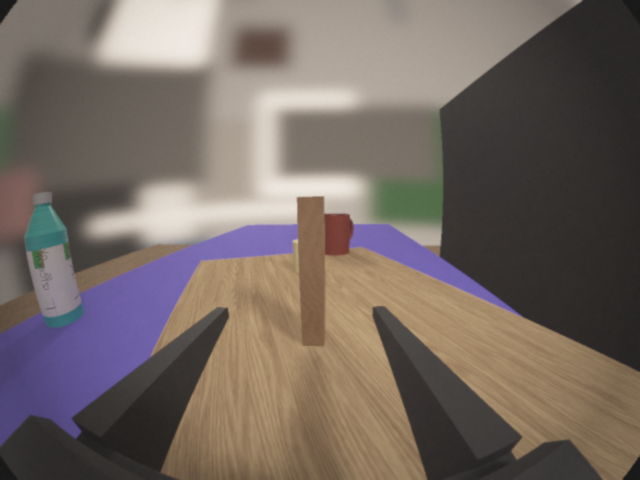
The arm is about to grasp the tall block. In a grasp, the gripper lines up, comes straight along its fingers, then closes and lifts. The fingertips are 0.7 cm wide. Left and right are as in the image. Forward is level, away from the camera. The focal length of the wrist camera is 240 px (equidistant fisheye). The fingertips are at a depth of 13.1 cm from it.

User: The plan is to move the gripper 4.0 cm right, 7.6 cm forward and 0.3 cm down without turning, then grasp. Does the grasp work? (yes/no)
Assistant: no
